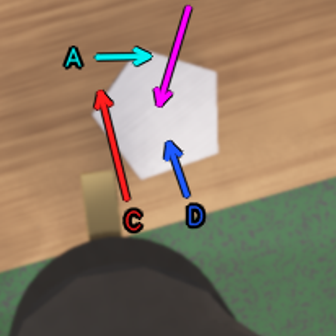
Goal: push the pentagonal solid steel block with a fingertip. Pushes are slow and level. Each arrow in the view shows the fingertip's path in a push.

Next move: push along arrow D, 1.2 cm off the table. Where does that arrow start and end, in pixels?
From (186, 195) to (169, 143)

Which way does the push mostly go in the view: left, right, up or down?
up

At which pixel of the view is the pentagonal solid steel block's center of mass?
(158, 112)

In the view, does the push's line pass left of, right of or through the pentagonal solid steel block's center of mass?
Through it

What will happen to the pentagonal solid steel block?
It slides along with almost no turn.
